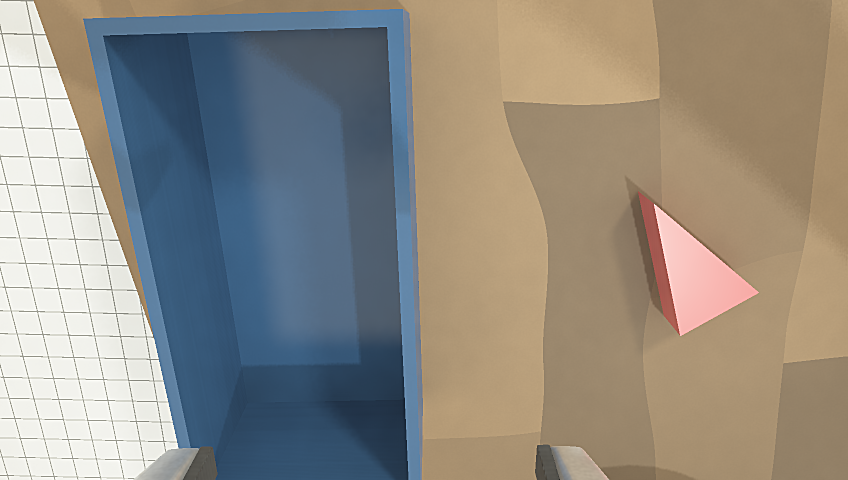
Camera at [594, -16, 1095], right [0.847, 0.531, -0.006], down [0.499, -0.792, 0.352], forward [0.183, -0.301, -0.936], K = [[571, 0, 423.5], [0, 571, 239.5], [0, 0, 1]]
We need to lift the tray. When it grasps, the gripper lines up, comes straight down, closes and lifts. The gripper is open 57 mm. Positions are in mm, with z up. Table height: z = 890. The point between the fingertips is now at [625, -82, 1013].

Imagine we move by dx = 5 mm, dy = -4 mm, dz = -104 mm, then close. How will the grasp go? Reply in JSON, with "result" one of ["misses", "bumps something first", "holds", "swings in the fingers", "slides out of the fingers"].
{"result": "holds"}

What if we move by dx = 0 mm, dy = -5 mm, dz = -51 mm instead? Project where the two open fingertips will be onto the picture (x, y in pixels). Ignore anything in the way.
[275, 334] and [491, 333]

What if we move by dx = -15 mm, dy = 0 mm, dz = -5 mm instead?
[148, 402] and [462, 400]

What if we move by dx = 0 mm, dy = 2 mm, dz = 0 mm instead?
[220, 452] and [541, 450]

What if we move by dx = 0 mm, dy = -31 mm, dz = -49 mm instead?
[230, 409] and [437, 408]

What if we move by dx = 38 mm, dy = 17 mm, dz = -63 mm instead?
[439, 317] and [639, 315]
